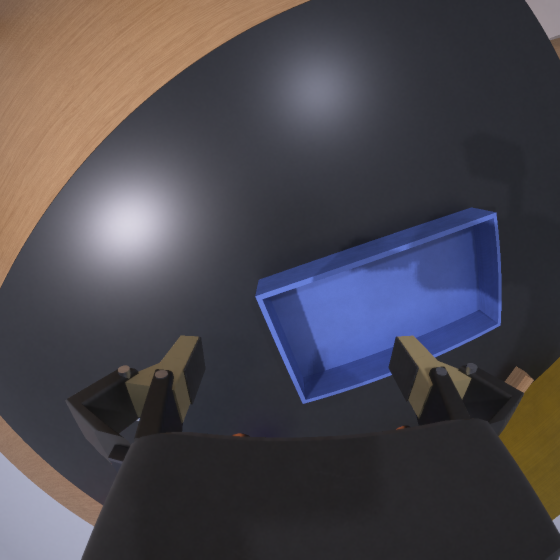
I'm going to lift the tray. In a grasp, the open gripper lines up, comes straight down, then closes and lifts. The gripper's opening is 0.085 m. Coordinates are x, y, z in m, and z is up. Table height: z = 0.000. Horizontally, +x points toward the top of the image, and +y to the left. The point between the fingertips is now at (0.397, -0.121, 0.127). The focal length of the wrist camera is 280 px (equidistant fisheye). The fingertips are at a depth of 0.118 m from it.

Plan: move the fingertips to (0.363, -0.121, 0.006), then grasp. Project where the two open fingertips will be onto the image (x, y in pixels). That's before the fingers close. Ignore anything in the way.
(240, 307) and (337, 308)

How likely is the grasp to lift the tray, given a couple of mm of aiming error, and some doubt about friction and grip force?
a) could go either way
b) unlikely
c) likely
c

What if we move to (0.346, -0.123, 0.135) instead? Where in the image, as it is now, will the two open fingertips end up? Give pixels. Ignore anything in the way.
(220, 438) and (380, 435)

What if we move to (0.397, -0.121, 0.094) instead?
(217, 319) and (371, 319)
